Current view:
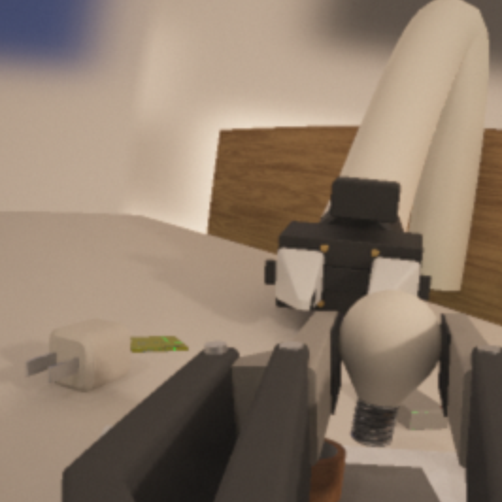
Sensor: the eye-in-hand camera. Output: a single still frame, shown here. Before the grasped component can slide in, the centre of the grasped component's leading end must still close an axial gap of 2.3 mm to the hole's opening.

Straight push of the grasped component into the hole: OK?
No. Swing the grasped component's upper end 3 degrees left, pivoting on its leading end. Shift the grasped component 15.0 mm left and 6.9 mm closer to the camera. Then push it straight in.

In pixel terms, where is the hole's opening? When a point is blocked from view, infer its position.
(312, 448)

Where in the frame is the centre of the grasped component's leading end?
(370, 438)

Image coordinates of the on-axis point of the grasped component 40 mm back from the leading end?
(399, 295)

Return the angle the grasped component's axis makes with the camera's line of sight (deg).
67 degrees

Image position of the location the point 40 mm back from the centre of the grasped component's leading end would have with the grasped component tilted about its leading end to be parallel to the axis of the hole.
(392, 293)

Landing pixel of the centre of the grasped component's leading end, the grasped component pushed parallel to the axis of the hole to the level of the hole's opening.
(369, 446)
